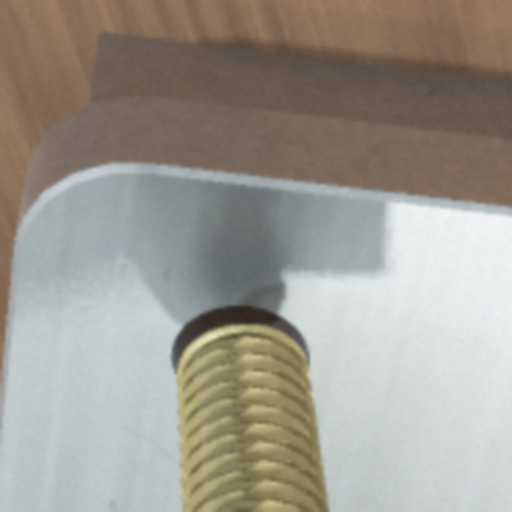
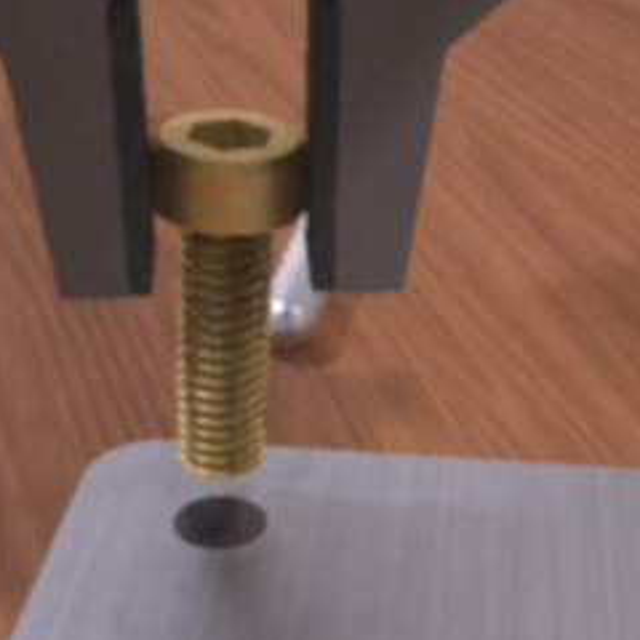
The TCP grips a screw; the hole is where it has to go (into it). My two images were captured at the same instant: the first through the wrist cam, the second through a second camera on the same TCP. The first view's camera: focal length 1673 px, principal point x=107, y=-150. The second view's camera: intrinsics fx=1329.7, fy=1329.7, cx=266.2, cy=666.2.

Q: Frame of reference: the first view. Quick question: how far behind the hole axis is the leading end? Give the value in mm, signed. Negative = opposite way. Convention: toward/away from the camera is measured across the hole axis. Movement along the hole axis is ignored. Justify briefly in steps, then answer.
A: The first view: leading end at x=242, y=370, hole at x=240, y=358
The second view: leading end at x=220, y=458, hole at x=219, y=521
Let g be the gap along the axis, d the offset away from the first view's camera, and s the offset to the right in the first view
s ≈ 0.1 mm
In the first view it looks 0.7 mm out along the axis: 0.69 g + 0.72 d = 0.7
In the second view it looks 5.7 mm out along the axis: 0.83 g - 0.56 d - 0.02 s = 5.7
Solving: g = 4.6 mm, d = -3.4 mm
Answer: -3.4
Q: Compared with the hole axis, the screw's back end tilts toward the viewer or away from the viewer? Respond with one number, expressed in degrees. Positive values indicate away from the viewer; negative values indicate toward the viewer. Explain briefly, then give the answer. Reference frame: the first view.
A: Leading end at x=242, y=370
10 mm back along its center line: x=255, y=507
If it were straight, that would be at x=244, y=505
The difference has a component of 2.2 px away from the viewer
At about 13.19 px/mm, that's 2.2 / 13.19 = 0.2 mm
Its back end leans asin(0.2 / 10) = 1° that way, so its leading end points toward the viewer
Answer: +1
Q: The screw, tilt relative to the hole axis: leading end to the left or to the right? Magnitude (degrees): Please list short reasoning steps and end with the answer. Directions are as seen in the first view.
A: Leading end at x=242, y=370
10 mm back along its center line: x=255, y=507
If it were straight, that would be at x=244, y=505
The difference has a component of 10.8 px to the right
At about 18.7 px/mm, that's 10.8 / 18.7 = 0.6 mm
Its back end leans asin(0.6 / 10) = 3° that way, so its leading end points to the left
Answer: 3° left
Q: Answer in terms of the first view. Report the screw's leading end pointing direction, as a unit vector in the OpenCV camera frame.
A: [0.00, -0.47, 0.88]
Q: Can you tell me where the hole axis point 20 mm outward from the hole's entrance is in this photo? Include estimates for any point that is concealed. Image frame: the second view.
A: x=211, y=318
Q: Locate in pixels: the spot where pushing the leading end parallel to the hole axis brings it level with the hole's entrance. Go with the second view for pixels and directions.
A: x=222, y=500
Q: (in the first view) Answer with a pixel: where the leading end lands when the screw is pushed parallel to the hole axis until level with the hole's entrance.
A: x=242, y=315
